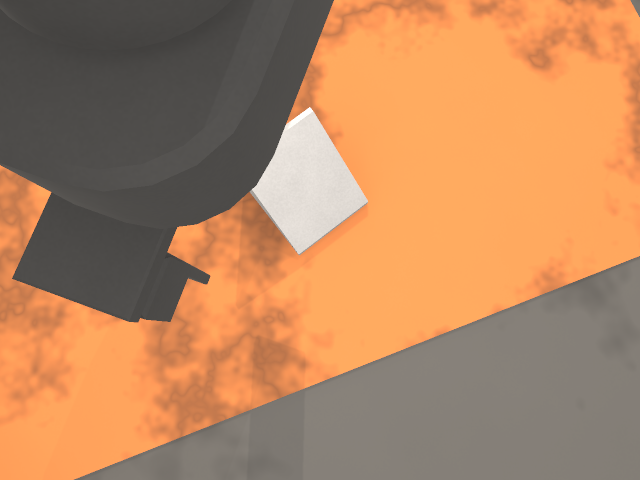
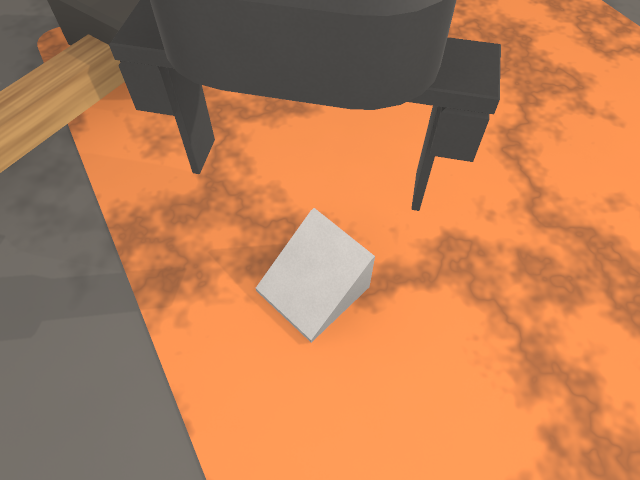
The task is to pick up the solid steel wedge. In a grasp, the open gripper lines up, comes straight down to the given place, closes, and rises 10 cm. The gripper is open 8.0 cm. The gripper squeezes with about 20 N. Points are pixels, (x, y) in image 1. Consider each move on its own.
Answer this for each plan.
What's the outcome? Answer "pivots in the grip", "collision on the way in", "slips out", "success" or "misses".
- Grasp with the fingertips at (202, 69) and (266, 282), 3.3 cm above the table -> misses
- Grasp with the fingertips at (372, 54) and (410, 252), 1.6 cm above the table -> misses
